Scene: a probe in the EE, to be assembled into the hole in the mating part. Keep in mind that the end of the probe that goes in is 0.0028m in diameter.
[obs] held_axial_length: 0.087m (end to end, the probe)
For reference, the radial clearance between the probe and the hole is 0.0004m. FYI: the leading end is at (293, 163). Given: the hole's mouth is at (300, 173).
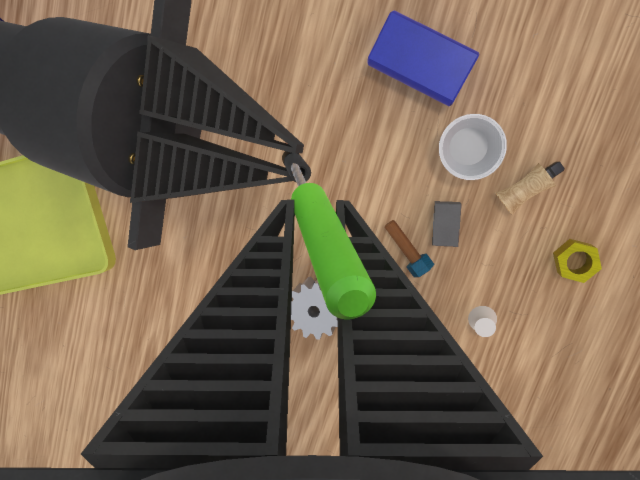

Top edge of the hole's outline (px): (300, 167)
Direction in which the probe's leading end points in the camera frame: [-0.18, -0.44, 0.88]
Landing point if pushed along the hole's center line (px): (293, 163)
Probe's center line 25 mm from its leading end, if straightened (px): (301, 177)

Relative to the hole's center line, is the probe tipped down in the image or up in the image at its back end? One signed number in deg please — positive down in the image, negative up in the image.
+9

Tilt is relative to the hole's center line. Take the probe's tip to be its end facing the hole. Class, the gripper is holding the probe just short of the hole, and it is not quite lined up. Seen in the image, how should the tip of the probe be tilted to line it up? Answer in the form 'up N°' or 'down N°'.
down 9°

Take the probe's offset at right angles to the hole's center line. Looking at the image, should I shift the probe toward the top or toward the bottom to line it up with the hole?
Shift it toward the bottom of the image.

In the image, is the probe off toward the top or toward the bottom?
Top
